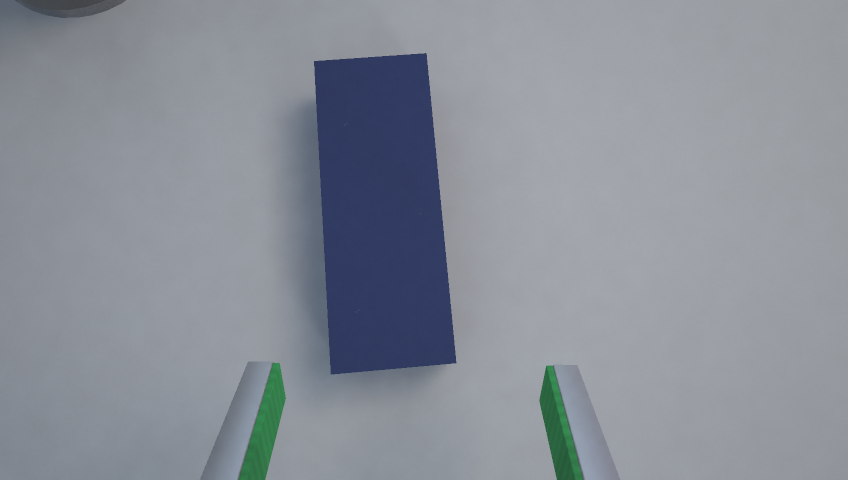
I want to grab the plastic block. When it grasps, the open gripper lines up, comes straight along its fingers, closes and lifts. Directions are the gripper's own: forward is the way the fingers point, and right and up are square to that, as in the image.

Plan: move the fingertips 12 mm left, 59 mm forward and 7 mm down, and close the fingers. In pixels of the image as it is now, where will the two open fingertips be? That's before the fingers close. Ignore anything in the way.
(285, 256) and (470, 258)

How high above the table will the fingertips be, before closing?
10 mm

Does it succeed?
Yes
